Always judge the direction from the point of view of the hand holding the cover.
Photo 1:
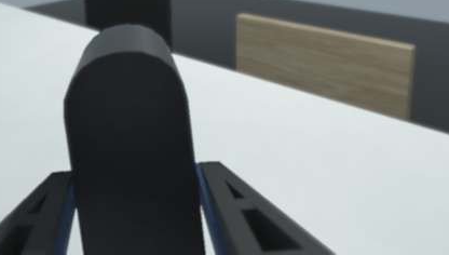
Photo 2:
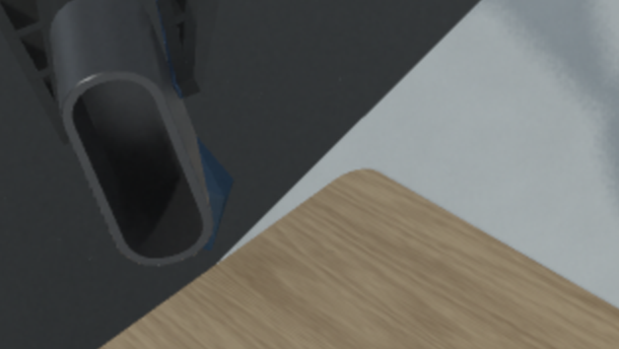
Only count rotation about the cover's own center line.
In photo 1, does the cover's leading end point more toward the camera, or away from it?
Away
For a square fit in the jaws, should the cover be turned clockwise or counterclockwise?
Clockwise
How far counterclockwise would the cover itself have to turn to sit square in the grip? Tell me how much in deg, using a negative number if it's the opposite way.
-5
